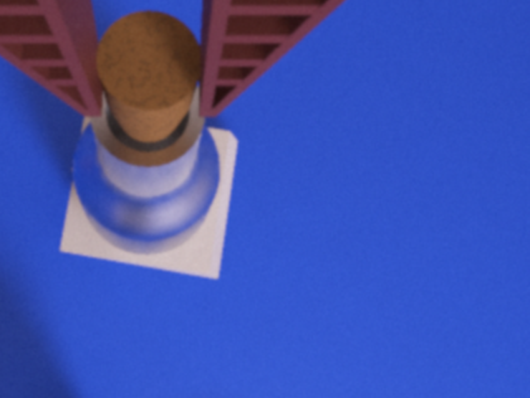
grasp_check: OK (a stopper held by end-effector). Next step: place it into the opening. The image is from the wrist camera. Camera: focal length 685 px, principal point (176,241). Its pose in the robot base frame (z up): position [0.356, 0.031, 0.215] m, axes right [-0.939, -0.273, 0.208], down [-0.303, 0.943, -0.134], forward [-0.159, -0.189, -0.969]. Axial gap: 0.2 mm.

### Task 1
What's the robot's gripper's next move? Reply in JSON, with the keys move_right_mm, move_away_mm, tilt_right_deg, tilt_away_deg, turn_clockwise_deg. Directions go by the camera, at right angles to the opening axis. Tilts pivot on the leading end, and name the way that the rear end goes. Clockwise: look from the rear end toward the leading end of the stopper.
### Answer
{"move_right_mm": -0.2, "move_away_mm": 0.1, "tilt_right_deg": 0, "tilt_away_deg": 0, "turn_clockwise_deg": 0}
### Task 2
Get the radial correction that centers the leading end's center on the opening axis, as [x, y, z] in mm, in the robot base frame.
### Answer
[0.2, -0.1, 0.0]
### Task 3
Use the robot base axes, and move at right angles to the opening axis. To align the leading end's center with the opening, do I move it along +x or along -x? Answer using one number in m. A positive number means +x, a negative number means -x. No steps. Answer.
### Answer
0.0002
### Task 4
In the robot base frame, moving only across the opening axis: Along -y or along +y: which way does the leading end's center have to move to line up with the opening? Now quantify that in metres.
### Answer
0.0001 m -y
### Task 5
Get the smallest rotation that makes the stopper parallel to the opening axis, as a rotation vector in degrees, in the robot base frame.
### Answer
[0, 0, 0]
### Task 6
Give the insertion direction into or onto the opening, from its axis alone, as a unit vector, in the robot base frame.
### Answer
[-0.16, -0.02, -0.99]
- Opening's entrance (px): (147,111)
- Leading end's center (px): (148,111)
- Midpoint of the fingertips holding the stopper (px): (150,93)
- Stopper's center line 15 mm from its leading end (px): (149,84)
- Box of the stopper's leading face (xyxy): [117, 81, 179, 141]
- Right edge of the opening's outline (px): (189,112)
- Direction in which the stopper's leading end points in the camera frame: [-0.05, 0.16, 0.99]
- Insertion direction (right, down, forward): [-0.05, 0.16, 0.99]
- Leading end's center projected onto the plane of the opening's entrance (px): (148,112)
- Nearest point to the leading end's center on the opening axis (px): (147,111)
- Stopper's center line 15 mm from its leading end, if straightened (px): (148,84)
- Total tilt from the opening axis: 0 degrees
